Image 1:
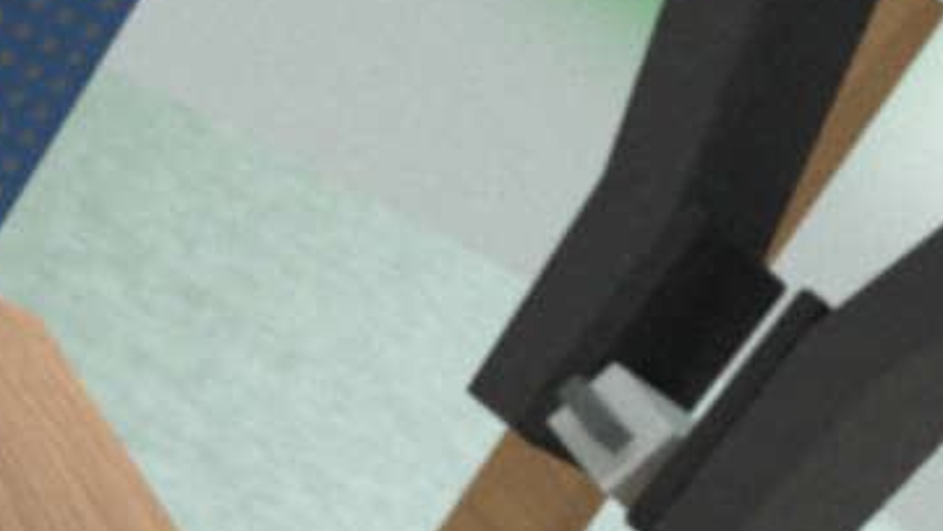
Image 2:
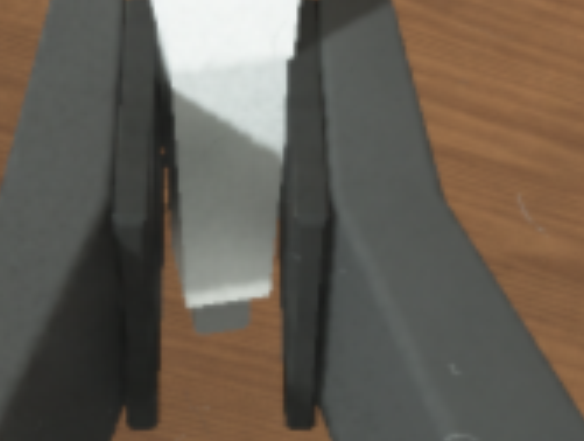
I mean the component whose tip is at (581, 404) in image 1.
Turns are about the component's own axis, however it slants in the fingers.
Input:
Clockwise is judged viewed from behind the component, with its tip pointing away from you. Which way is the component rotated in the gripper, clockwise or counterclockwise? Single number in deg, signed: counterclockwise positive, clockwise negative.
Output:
+11

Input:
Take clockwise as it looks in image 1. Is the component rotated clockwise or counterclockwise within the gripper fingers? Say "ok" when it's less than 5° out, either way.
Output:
clockwise

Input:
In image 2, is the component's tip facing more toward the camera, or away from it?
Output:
away
